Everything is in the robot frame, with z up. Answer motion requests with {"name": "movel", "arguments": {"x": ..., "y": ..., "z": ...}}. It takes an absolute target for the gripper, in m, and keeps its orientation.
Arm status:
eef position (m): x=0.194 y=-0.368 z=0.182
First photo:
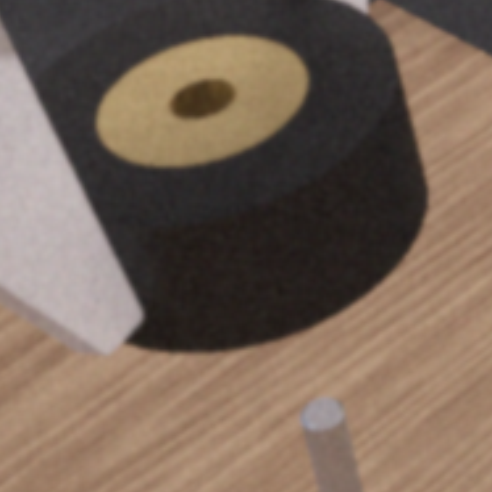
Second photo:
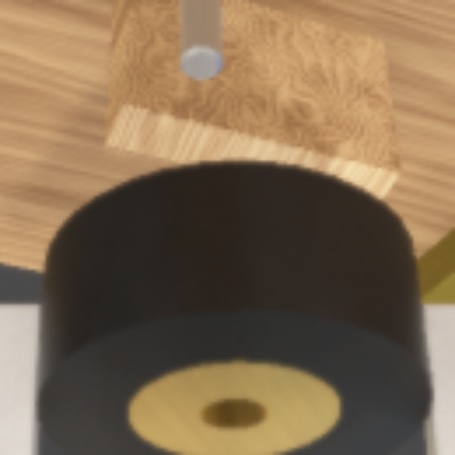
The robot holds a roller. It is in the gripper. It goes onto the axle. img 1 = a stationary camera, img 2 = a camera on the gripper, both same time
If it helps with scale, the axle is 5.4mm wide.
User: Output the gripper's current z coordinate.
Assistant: 0.182 m
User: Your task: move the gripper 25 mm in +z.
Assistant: {"name": "movel", "arguments": {"x": 0.194, "y": -0.368, "z": 0.207}}
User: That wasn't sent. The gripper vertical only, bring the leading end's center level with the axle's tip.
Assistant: {"name": "movel", "arguments": {"x": 0.194, "y": -0.368, "z": 0.151}}
